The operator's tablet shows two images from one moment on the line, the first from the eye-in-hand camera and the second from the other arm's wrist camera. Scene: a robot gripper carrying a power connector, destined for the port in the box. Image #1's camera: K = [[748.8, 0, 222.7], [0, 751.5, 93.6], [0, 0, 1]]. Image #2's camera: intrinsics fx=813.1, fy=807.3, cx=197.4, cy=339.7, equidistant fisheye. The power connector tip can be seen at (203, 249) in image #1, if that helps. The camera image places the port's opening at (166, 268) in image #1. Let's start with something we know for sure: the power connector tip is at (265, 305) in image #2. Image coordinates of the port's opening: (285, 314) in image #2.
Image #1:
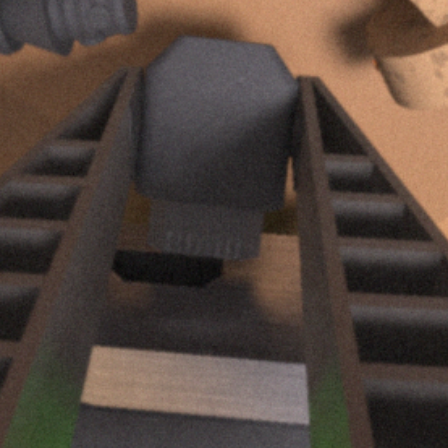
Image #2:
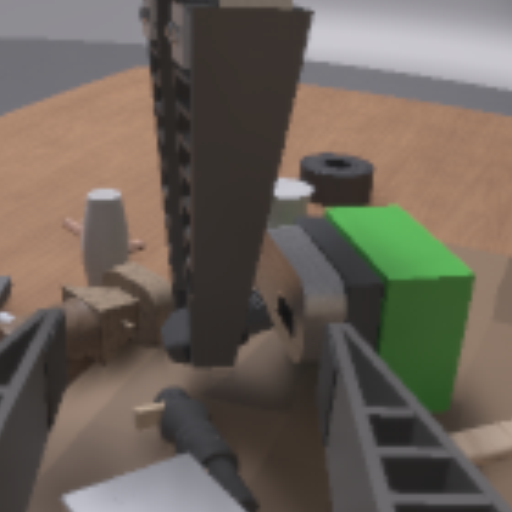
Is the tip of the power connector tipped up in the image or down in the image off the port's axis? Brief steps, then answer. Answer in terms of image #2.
Tip at (265, 305)
30 mm back along its center line: (186, 336)
If it were straight, that would be at (181, 311)
The difference has a component of 25.2 px down in the image
At about 2.84 px/mm, that's 25.2 / 2.84 = 8.9 mm
Its tail end leans asin(8.9 / 30) = 17° that way, so its tip points up in the image
Answer: up
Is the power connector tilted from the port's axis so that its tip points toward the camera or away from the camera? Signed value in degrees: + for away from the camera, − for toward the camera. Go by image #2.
-13
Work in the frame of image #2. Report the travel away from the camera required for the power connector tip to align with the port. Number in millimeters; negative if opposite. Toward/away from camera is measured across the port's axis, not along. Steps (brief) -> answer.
Image #2: tip at (265, 305), port at (285, 314)
Image #1: tip at (203, 249), port at (166, 268)
Let g be the gap along the axis, d the offset away from image #2's camera, and s the offset downward in image #2
s ≈ -4.0 mm
In image #2 it looks 7.1 mm out along the axis: 0.96 g + 0.28 d = 7.1
In image #1 it looks 6.6 mm across the axis (right is positive): 0.94 d - 0.35 s = 6.6
Solving: g = 5.8 mm, d = 5.5 mm
Answer: -5.5
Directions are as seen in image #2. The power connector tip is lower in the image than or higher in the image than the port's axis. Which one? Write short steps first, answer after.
Tip at (265, 305), port at (285, 314)
Gap along the axis ≈ 5.7 mm
Pushed straight in, it lands at (280, 304)
Its miss has a component of 11.2 px up in the image
Scale that way ≈ 2.83 px/mm
Offset = 11.2 / 2.83 = 4.0 mm
Answer: higher
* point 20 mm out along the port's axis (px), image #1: (166, 178)
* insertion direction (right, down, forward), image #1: [-0.04, 0.88, 0.46]
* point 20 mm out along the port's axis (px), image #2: (230, 319)
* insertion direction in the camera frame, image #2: [0.98, -0.08, 0.17]
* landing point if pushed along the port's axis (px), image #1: (202, 274)
